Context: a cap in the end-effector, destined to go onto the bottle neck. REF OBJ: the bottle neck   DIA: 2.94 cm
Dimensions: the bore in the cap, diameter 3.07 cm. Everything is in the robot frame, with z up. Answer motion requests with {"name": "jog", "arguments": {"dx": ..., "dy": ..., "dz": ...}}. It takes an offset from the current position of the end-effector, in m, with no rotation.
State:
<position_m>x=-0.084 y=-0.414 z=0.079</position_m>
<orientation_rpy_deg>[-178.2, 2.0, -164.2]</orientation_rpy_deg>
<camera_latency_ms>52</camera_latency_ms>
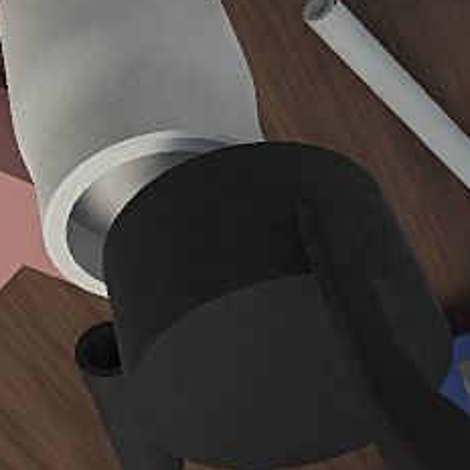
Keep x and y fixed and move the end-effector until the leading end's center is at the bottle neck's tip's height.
{"name": "jog", "arguments": {"dx": 0.000, "dy": 0.000, "dz": -0.005}}
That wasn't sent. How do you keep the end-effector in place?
{"name": "jog", "arguments": {"dx": 0.000, "dy": 0.000, "dz": 0.000}}
